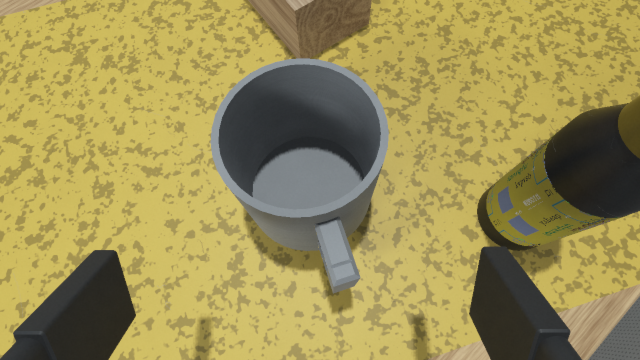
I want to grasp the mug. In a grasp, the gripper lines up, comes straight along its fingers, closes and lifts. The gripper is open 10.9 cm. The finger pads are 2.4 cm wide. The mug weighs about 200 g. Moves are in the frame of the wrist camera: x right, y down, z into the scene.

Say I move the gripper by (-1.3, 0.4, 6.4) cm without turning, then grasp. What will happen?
It's held firmly, and lifts cleanly.
